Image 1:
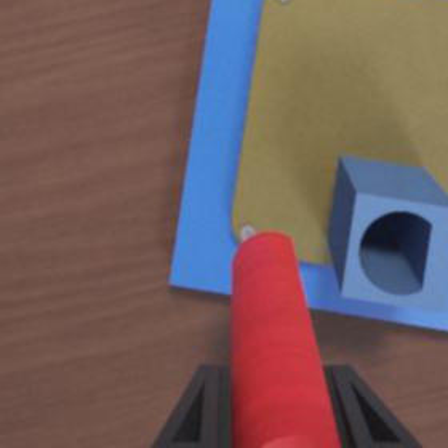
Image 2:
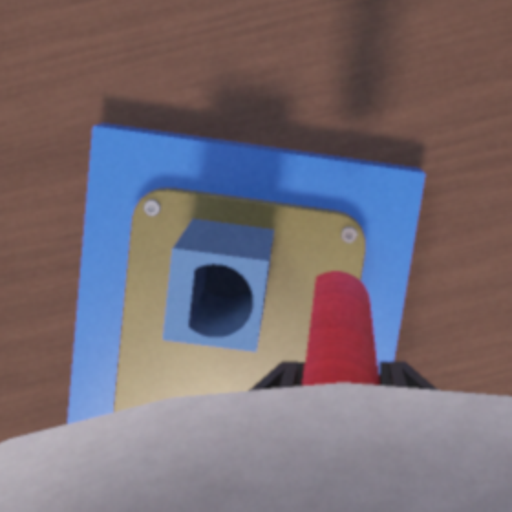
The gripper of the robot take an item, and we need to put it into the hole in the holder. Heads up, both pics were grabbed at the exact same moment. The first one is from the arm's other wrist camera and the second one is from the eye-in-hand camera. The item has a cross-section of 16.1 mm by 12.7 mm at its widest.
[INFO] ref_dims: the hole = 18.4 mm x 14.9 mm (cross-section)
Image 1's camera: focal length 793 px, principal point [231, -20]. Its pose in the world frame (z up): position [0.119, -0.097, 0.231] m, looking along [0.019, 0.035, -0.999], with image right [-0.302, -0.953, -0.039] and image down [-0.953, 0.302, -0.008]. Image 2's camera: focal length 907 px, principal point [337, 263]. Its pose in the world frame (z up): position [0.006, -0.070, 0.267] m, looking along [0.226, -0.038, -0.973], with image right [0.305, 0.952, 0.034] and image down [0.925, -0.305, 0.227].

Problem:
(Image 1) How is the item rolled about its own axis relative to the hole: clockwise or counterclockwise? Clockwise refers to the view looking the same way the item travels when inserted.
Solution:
Counterclockwise
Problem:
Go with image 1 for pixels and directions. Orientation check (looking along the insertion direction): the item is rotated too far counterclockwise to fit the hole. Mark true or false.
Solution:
True
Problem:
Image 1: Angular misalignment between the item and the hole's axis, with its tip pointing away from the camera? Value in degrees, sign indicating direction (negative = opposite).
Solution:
-1
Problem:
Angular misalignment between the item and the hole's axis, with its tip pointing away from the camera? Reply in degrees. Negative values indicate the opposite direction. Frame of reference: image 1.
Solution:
-1
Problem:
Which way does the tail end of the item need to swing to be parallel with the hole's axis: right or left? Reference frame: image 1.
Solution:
Left
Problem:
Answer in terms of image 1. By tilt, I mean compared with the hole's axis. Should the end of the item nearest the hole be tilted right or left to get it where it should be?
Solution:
right
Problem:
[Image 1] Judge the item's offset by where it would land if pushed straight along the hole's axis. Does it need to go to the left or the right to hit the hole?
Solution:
right
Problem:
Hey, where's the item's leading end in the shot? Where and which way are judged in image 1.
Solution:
[269, 269]
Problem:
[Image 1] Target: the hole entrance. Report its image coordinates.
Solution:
[401, 253]
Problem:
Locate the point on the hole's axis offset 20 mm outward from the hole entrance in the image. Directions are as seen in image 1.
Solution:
[419, 288]
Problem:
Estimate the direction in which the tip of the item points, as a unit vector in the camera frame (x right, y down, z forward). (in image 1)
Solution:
[0.00, 0.00, 1.00]
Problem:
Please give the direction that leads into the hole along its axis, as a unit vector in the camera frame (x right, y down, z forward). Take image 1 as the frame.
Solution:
[0.04, 0.01, 1.00]
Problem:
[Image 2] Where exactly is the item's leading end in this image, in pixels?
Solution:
[335, 304]
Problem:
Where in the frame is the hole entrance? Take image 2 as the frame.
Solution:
[215, 301]
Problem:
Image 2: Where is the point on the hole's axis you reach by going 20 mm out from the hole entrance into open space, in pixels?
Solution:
[206, 325]
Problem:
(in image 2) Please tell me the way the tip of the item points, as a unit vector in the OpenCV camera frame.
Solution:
[0.01, -0.22, 0.98]
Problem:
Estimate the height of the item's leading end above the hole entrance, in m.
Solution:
0.0083 m
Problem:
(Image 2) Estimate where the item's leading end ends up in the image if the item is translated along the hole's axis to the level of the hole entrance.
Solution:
[334, 295]
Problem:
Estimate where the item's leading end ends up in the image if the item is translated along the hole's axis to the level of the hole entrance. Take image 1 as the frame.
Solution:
[269, 256]
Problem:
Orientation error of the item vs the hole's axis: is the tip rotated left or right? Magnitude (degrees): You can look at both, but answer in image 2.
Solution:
Right, 2°
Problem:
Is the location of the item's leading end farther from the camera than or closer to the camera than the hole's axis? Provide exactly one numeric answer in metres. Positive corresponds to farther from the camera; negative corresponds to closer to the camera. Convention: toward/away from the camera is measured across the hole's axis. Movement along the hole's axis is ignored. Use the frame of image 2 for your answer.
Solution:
-0.0051
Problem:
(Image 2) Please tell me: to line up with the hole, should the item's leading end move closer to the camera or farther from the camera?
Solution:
Farther
